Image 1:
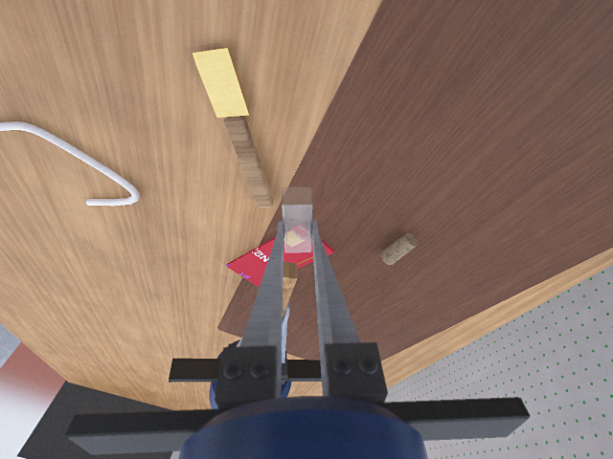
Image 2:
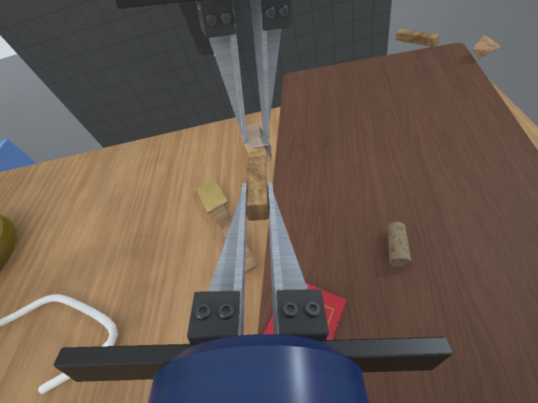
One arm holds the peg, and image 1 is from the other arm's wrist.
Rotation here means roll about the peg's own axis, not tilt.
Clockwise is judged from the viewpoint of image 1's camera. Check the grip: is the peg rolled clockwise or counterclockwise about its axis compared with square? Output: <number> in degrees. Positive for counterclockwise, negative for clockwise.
-4.9
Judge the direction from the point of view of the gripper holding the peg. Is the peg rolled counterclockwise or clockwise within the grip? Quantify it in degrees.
4.9° counterclockwise
